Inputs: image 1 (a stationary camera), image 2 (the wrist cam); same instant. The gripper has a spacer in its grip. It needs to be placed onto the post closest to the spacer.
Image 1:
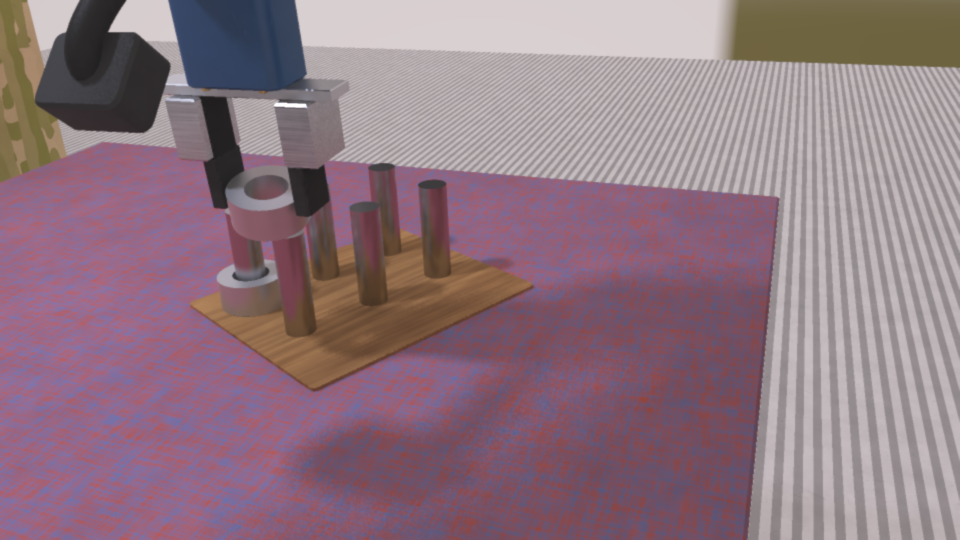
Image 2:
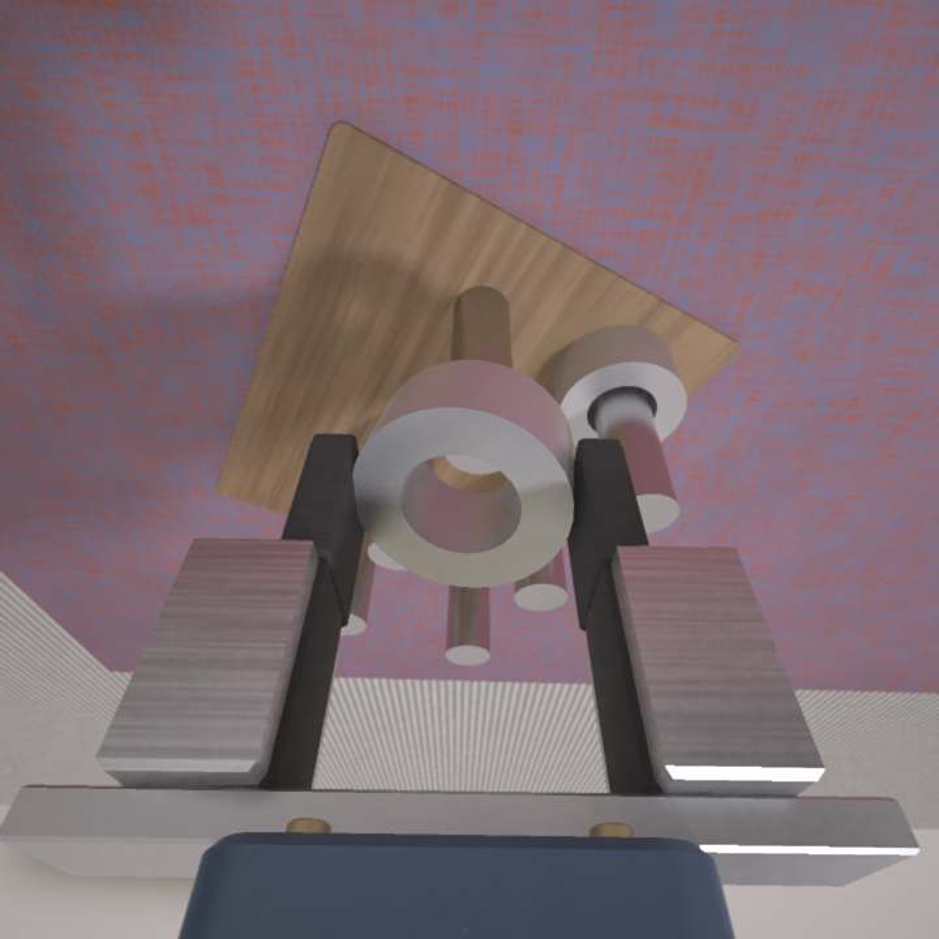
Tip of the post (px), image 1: (287, 232)
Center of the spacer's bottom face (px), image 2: (475, 450)
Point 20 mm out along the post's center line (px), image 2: (479, 510)

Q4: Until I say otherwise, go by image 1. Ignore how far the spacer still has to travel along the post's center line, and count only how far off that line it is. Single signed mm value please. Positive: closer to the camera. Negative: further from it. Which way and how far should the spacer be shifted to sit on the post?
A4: -13.7

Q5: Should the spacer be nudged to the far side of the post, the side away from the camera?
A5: Yes
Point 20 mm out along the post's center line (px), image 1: (282, 200)
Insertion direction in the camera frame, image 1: [0.03, 0.90, 0.43]

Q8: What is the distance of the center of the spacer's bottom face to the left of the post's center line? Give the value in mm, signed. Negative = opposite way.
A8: +7.6

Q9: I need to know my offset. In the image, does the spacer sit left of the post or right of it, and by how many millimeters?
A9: Left of it, 7.6 mm
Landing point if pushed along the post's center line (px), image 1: (275, 242)

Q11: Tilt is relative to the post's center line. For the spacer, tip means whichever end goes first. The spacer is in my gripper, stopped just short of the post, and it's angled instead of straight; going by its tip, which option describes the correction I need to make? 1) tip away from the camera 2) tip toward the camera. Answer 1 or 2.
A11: 2

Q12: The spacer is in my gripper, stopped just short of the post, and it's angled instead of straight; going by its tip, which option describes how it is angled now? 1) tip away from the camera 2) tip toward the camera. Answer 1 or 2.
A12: 1
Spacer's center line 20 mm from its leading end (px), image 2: (460, 504)
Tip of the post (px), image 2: (480, 449)
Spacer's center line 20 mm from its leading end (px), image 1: (266, 188)
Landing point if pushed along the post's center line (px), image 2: (476, 404)
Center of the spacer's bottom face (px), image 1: (271, 217)

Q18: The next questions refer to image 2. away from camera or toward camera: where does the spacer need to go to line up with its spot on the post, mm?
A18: away from camera, 15.6 mm
